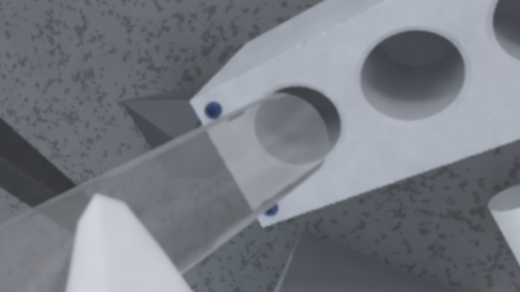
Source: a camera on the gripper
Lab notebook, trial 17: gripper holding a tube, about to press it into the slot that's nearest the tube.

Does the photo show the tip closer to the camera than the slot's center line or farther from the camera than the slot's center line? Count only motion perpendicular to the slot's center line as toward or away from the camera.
Closer
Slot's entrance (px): (295, 127)
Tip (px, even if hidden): (283, 138)
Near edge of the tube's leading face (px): (302, 102)
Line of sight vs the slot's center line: 23°
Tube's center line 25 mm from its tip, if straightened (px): (259, 181)
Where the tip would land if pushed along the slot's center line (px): (305, 98)
